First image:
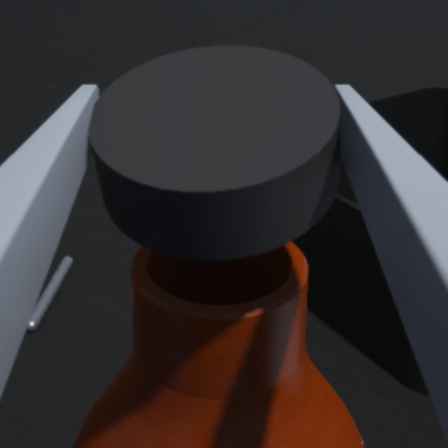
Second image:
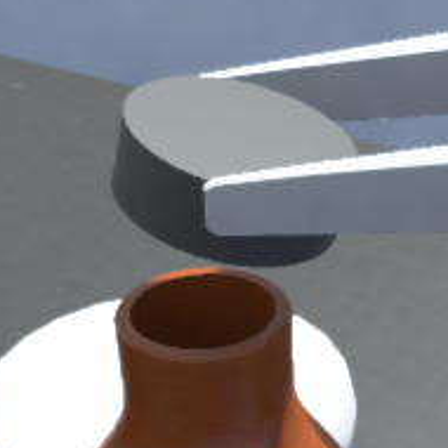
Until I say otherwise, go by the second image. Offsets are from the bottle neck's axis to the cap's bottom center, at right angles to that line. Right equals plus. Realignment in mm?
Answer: -5.0 mm

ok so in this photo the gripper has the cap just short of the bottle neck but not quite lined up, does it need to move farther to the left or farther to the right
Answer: farther to the left

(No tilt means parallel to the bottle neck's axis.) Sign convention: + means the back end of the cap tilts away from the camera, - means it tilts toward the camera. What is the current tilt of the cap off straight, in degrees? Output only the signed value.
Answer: -4

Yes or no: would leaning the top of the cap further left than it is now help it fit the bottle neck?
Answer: yes

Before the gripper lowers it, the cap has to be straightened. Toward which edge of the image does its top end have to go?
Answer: Left
